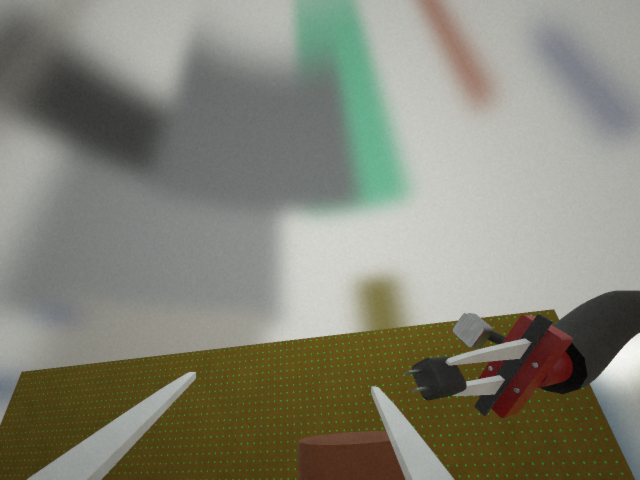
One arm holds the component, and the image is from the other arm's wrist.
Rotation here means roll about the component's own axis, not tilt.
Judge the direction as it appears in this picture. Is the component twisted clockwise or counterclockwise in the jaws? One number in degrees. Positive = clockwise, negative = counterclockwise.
25

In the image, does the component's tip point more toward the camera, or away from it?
Toward
